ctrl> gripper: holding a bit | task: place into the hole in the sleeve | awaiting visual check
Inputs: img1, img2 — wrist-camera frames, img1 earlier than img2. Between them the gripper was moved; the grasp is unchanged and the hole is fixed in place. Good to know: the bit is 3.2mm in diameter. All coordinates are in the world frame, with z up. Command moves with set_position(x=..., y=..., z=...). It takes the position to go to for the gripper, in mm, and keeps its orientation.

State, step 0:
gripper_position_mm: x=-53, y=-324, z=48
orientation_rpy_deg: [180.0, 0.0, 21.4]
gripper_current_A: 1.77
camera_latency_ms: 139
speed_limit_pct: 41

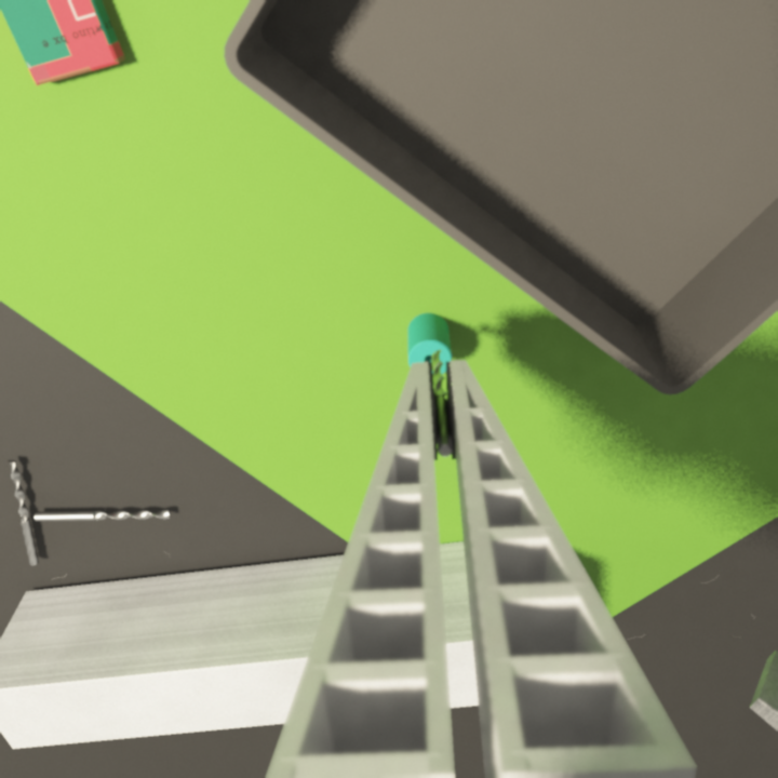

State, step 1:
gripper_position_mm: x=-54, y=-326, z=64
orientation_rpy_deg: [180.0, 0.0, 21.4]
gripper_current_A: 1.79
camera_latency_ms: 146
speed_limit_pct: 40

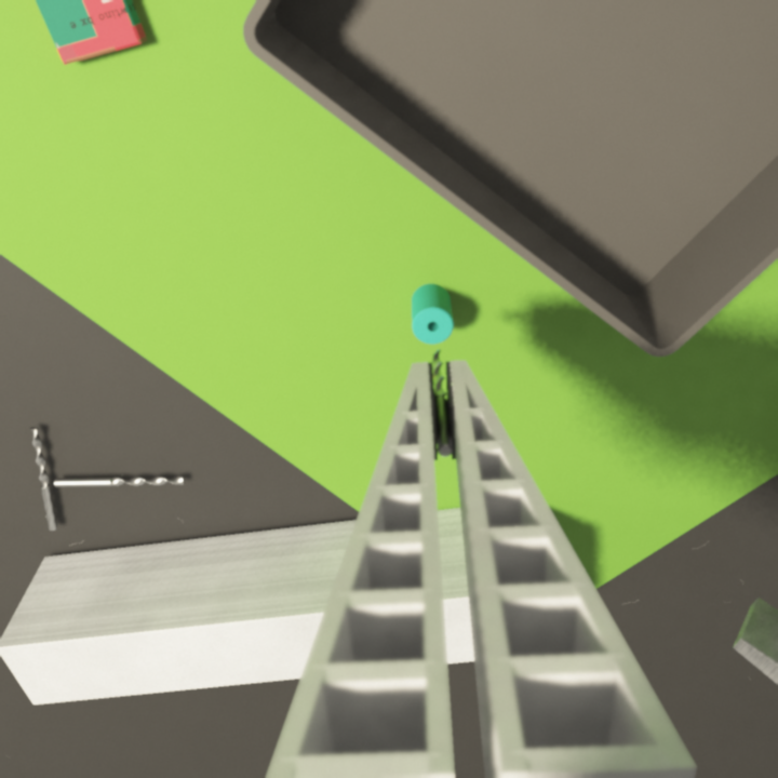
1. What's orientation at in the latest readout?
[180.0, 0.0, 21.4]
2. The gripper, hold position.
set_position(x=-54, y=-326, z=64)
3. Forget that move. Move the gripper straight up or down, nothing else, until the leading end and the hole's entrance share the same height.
set_position(x=-54, y=-326, z=39)
